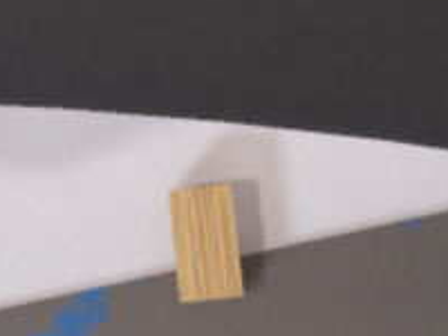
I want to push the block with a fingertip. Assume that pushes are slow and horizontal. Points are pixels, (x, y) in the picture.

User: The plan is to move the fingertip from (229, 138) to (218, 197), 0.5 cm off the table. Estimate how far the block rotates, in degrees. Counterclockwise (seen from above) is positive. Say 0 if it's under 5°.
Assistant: 0
